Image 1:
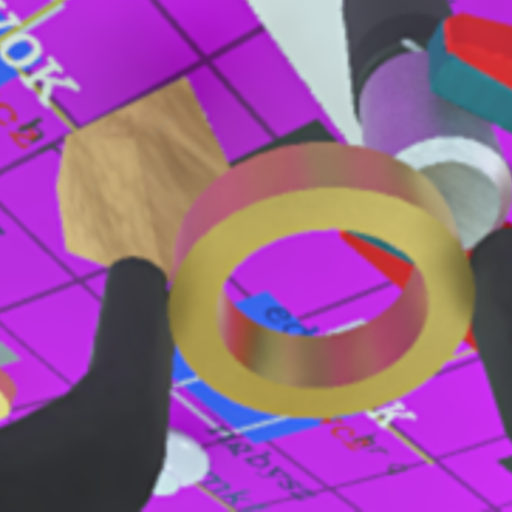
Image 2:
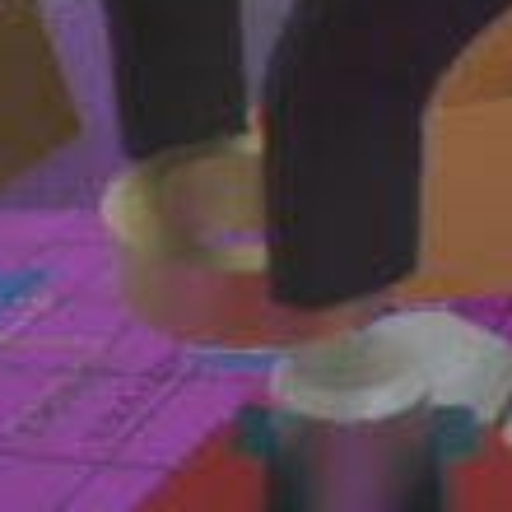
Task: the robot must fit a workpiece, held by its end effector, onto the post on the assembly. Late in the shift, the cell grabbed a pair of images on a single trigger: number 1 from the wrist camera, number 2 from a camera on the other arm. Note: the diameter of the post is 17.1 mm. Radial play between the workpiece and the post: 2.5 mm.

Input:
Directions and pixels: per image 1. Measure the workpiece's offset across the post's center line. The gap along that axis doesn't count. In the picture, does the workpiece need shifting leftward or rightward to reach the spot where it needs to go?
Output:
It needs shifting rightward.

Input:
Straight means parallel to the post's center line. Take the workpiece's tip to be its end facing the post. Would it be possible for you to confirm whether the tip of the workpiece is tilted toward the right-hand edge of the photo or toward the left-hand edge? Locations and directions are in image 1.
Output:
It is tilted toward the left-hand edge.

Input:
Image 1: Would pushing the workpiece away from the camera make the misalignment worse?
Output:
Yes

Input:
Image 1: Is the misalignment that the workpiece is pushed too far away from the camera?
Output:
Yes

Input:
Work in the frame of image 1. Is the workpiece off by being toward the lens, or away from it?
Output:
Away from the lens, 2 mm.
